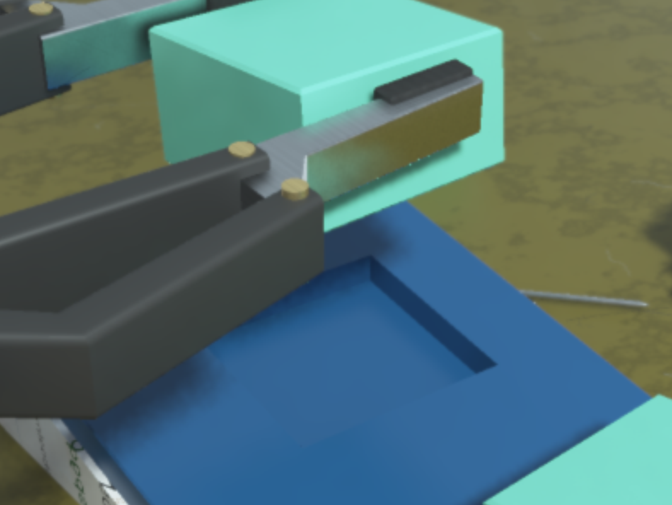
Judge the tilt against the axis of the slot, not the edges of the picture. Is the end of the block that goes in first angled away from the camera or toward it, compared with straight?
toward

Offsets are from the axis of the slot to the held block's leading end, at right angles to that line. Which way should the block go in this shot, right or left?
It should go right.

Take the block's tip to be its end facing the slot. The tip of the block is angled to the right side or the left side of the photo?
It is angled to the right side.

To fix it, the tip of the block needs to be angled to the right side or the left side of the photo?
It needs to be angled to the left side.

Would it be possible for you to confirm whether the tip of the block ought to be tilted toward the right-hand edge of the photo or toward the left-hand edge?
It ought to be tilted toward the left-hand edge.

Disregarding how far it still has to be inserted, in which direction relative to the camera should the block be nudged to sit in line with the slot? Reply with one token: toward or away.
away

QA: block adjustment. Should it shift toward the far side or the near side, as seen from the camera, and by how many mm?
Far side, 2.9 mm

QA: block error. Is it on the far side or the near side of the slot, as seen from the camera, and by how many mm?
Near side, 2.9 mm

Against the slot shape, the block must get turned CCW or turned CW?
CW

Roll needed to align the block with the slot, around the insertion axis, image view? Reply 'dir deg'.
cw 5.5

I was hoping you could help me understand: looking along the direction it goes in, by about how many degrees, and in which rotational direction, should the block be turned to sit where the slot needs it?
5.5° clockwise
